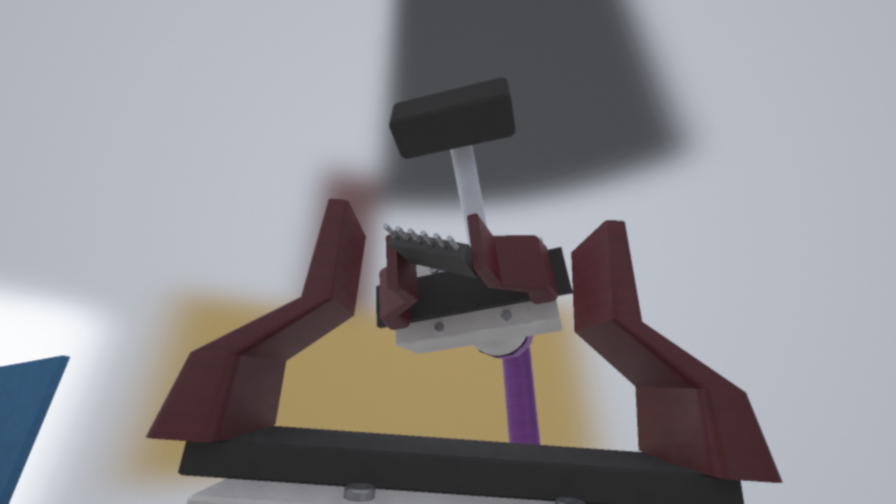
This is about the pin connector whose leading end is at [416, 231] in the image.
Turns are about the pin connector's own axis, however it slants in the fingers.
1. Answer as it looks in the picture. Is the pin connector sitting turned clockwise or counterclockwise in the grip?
clockwise
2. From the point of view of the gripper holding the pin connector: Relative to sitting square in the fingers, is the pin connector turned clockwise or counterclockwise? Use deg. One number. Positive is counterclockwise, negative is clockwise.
25
